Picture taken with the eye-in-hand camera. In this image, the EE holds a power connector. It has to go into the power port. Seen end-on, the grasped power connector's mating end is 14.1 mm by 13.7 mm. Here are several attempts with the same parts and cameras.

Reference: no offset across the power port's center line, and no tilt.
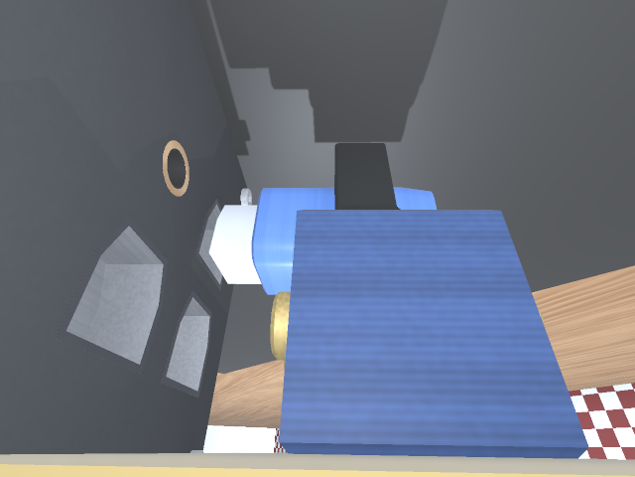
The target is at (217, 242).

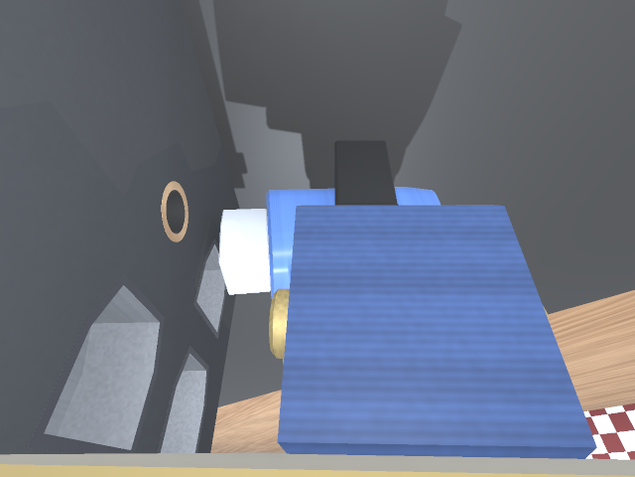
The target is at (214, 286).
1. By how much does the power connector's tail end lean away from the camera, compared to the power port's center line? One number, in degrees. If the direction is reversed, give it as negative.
8
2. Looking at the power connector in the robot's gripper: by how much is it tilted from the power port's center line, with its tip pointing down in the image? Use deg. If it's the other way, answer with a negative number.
3
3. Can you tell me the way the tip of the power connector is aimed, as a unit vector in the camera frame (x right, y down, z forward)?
[-0.98, 0.05, -0.17]

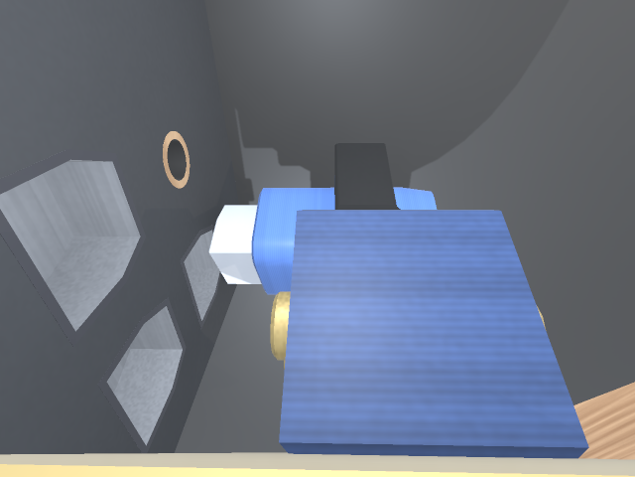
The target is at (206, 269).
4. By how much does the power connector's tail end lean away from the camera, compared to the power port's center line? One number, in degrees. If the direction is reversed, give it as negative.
0
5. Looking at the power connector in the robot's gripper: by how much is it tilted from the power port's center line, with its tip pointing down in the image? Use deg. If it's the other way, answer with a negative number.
0
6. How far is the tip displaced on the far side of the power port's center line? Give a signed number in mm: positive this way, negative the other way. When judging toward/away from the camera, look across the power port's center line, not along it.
7
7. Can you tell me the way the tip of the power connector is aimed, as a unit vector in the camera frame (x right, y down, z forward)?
[-1.00, 0.00, 0.02]

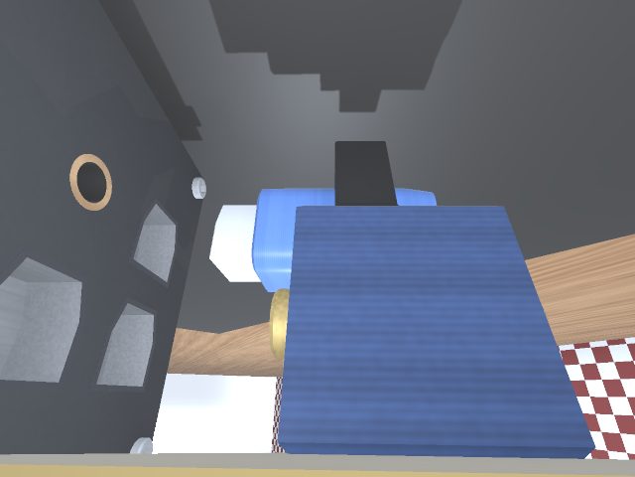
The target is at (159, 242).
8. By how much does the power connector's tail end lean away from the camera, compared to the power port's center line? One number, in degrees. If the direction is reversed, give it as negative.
0
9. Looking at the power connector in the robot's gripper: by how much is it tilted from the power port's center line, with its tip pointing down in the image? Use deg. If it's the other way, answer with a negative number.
0
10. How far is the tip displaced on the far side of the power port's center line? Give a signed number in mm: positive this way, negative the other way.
0
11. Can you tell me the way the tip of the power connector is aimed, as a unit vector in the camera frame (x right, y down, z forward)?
[-1.00, 0.00, 0.02]

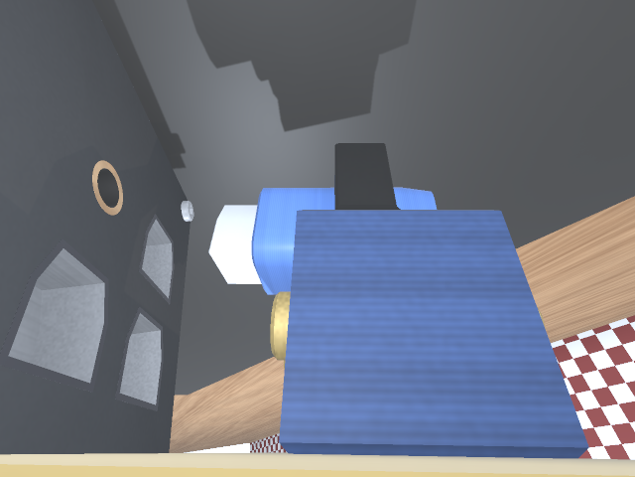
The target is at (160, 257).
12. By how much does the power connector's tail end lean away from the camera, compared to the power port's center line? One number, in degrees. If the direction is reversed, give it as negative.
-8
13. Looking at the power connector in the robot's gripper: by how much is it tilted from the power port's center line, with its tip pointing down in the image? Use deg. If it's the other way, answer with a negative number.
-6
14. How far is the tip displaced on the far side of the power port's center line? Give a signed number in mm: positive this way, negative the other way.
-2
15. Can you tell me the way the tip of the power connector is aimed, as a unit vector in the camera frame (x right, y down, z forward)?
[-1.00, 0.00, 0.02]

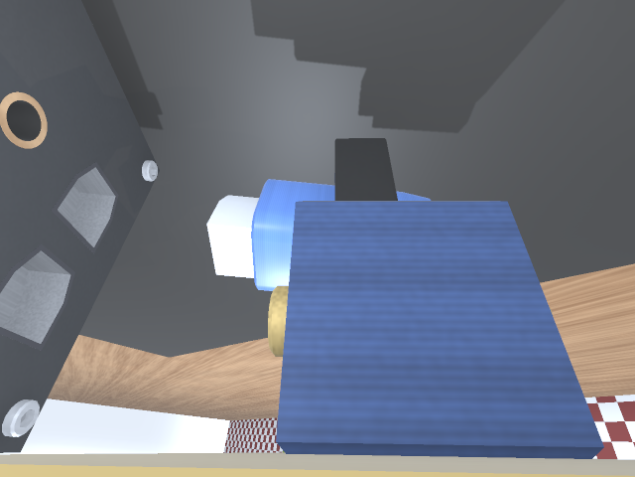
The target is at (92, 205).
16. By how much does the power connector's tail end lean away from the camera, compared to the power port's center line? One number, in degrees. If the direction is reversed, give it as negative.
-1
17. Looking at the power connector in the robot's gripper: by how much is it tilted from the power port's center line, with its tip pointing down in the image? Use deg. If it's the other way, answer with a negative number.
1
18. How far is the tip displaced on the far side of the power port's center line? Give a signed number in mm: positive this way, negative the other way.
-4
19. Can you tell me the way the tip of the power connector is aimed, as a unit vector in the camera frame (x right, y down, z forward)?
[-1.00, -0.09, -0.02]

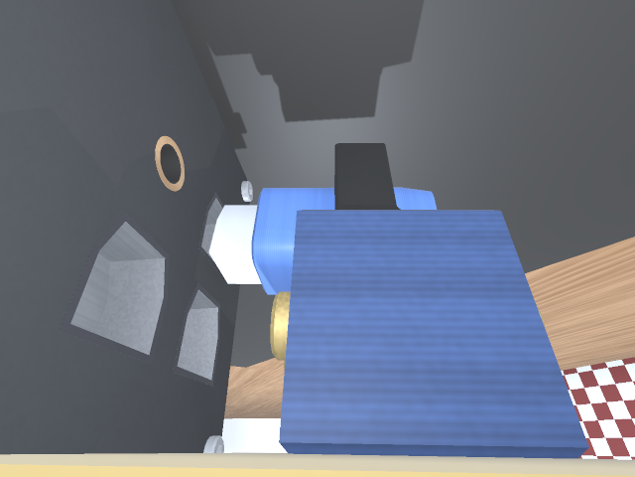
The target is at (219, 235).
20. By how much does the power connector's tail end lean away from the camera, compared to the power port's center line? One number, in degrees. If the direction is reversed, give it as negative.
2
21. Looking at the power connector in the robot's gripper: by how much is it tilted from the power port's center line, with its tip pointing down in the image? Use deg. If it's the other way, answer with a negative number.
-4
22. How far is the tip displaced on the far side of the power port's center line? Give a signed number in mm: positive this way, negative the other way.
-1
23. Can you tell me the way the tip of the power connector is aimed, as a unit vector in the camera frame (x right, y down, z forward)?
[-1.00, 0.00, 0.02]

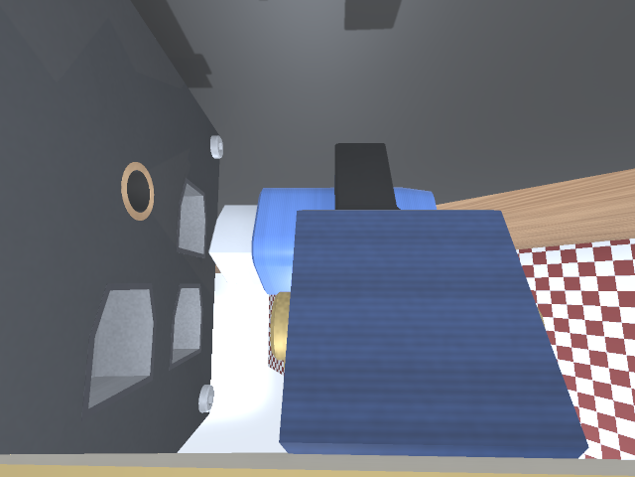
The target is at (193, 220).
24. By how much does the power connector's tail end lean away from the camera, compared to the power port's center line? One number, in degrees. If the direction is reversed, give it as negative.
-2
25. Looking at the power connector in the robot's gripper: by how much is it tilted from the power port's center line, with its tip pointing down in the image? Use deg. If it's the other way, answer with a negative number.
0
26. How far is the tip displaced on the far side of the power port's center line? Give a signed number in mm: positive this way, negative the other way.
-1
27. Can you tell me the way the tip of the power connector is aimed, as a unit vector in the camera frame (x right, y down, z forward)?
[-1.00, 0.00, 0.02]
